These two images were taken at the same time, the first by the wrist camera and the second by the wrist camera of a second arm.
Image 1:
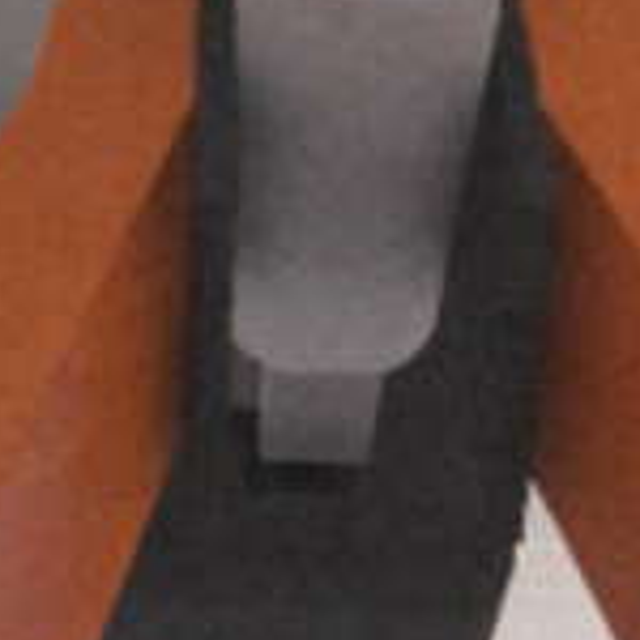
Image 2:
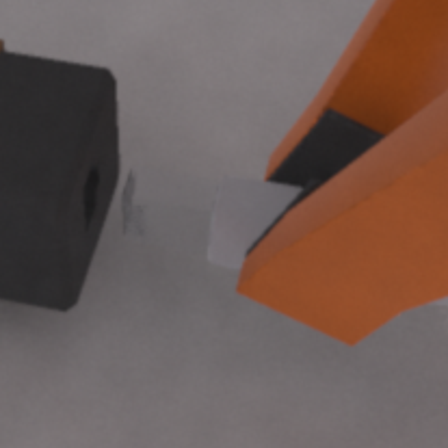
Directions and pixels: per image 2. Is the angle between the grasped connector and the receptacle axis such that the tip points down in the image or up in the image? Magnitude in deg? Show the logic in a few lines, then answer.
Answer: Tip at (127, 202)
20 mm back along its center line: (245, 224)
If it were straight, that would be at (245, 224)
The difference has a component of 0.0 px down in the image
At about 6.11 px/mm, that's 0.0 / 6.11 = 0.0 mm
Its rear end leans asin(0.0 / 20) = 0° that way
=> 0°
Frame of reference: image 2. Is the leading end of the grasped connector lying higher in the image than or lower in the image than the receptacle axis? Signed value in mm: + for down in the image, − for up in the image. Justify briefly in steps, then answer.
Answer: Tip at (127, 202), receptacle at (90, 196)
Gap along the axis ≈ 6.7 mm
Pushed straight in, it lands at (88, 195)
Its miss has a component of 0.9 px up in the image
Scale that way ≈ 5.98 px/mm
Offset = 0.9 / 5.98 = 0.2 mm
=> -0.2
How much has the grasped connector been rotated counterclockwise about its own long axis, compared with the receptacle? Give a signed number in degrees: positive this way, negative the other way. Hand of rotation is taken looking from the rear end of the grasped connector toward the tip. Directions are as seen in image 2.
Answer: -1
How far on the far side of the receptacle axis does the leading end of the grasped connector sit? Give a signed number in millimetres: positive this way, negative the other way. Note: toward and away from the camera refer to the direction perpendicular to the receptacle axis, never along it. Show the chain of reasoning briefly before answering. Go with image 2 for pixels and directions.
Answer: Image 2: tip at (127, 202), receptacle at (90, 196)
Image 1: tip at (312, 371), receptacle at (297, 399)
Let g be the gap along the axis, d the offset away from image 2's camera, and s the offset downward in image 2
s ≈ -0.1 mm
In image 2 it looks 6.3 mm out along the axis: 0.98 g + 0.2 d = 6.3
In image 1 it looks 0.7 mm across the axis (right is positive): -0.72 d + 0.69 s = 0.7
Solving: g = 6.6 mm, d = -1.1 mm
=> -1.1
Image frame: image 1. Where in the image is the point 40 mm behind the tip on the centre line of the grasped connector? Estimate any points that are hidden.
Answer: (356, 45)
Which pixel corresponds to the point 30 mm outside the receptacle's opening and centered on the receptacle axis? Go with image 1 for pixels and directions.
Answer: (324, 180)
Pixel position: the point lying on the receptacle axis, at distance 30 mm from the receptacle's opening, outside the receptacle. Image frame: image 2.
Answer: (266, 228)
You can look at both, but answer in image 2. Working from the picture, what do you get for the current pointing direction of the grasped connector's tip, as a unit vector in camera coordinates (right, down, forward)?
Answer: [-0.97, -0.18, 0.18]
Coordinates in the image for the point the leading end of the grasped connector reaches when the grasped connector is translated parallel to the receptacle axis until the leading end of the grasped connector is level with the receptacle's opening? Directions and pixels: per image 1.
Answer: (306, 414)
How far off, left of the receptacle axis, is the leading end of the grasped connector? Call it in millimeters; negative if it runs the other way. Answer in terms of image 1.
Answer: -0.7
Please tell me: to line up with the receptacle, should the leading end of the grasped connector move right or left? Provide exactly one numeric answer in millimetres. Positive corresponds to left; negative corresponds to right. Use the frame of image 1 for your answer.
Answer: 0.7
